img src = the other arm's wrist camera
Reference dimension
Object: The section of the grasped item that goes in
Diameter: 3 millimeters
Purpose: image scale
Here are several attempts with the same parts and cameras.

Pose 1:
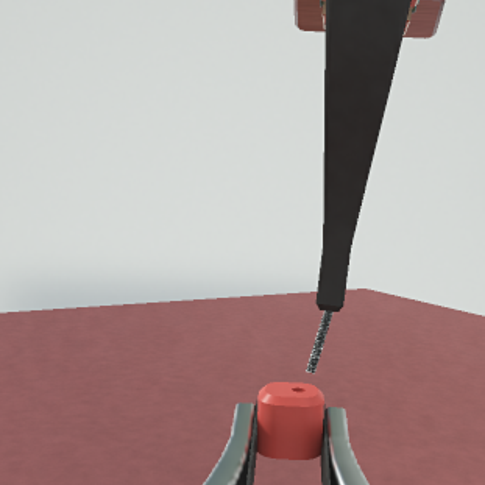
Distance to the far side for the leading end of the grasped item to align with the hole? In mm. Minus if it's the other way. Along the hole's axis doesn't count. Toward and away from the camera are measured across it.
-9.1
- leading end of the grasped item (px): [310, 372]

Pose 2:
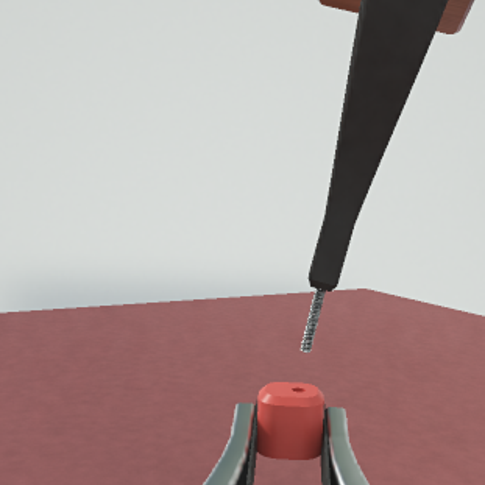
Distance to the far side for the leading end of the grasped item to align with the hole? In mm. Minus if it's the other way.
-2.1
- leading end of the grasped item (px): [305, 350]

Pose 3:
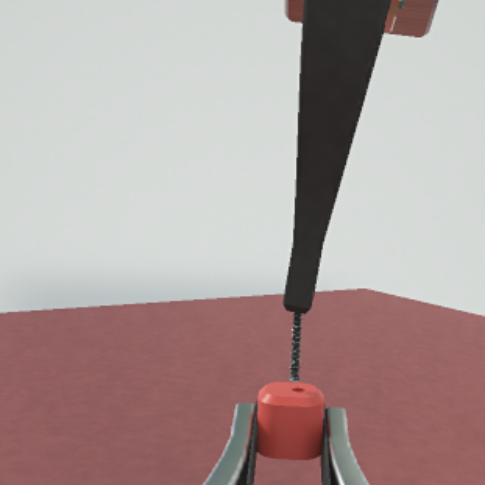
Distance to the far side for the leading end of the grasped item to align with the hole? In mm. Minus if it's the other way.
+1.5
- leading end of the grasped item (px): [294, 380]

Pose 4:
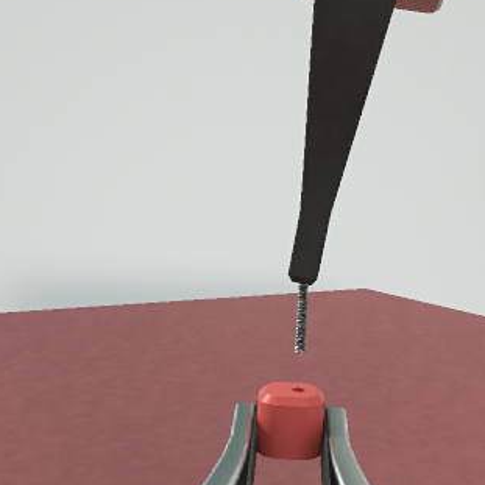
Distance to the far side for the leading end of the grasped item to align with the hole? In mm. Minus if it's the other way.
0.0
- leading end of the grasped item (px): [300, 352]

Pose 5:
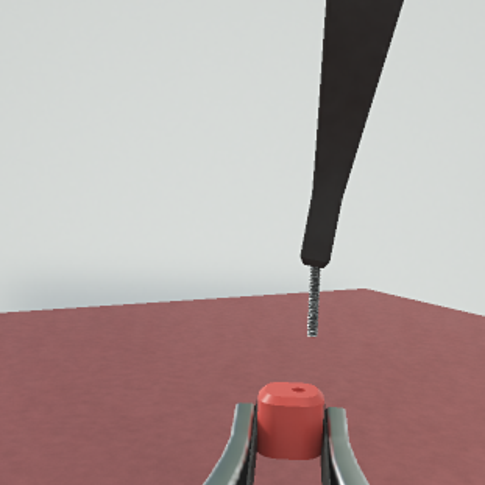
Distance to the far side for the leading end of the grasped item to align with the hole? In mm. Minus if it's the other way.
+2.1
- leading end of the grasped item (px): [312, 336]

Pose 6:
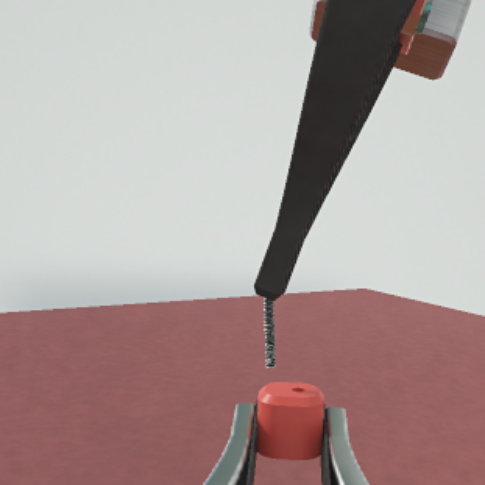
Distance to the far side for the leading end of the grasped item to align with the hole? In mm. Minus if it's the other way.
-1.7
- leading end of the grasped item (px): [270, 366]

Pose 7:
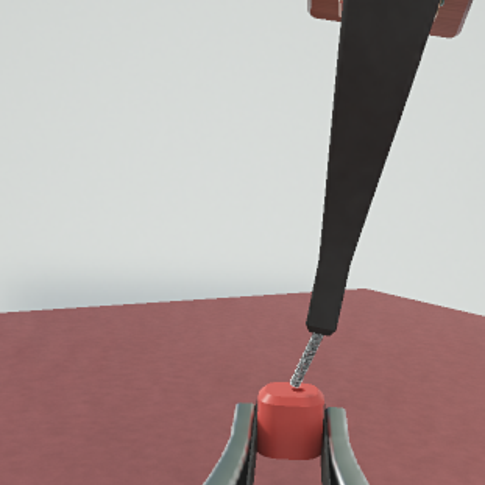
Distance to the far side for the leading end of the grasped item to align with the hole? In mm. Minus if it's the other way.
+3.3
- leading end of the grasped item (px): [294, 384]

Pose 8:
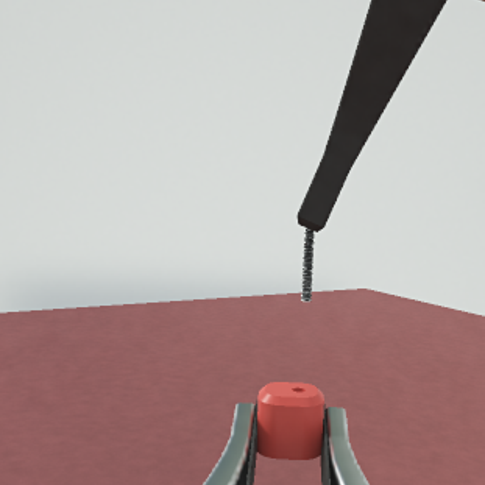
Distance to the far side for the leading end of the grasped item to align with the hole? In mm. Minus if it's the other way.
-0.4
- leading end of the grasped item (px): [306, 301]
